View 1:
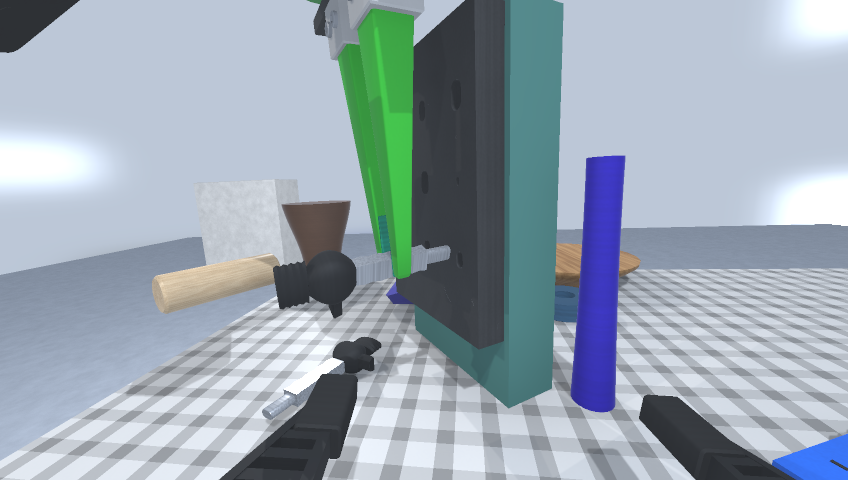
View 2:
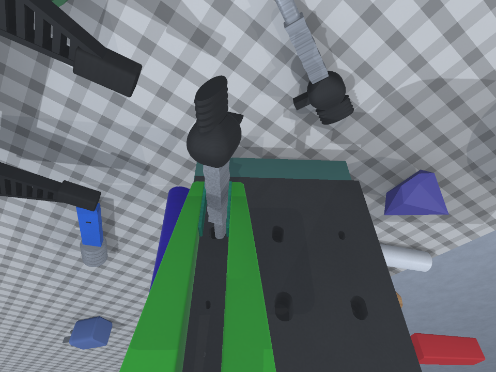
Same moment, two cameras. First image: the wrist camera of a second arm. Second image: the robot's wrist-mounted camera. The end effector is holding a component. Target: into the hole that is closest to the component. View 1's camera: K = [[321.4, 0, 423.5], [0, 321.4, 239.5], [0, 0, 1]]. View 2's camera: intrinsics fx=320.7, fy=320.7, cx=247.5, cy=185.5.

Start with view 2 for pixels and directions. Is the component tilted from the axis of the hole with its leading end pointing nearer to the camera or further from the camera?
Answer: Nearer
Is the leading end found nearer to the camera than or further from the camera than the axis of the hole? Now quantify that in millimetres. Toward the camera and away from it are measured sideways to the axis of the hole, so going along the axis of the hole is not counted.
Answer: Nearer, 3.5 mm
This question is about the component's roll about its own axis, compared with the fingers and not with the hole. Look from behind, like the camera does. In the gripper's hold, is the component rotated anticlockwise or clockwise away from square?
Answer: It's rotated clockwise by 20 degrees.
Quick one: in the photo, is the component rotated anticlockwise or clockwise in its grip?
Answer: It's rotated clockwise in its grip.
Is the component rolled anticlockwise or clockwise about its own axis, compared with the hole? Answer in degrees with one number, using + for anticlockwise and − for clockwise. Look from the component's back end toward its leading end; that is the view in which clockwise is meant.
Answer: -20
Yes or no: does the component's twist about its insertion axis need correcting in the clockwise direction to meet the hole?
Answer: No
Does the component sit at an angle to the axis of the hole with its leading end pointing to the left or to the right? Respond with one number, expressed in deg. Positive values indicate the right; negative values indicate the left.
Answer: 1
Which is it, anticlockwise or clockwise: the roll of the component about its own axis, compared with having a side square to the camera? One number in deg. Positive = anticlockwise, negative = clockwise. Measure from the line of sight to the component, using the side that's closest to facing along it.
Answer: -27
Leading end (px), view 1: (447, 252)
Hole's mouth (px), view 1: (459, 259)
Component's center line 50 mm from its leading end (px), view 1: (323, 278)
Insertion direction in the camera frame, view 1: [0.88, -0.12, 0.45]
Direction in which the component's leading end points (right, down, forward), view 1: [0.87, -0.16, 0.46]
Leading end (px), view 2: (221, 233)
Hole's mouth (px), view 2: (214, 232)
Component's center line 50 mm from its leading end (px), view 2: (214, 132)
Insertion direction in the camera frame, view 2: [-0.04, 0.69, 0.72]
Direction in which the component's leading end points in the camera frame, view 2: [-0.02, 0.72, 0.69]
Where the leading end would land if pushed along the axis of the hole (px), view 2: (221, 238)
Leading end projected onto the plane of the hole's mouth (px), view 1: (455, 251)
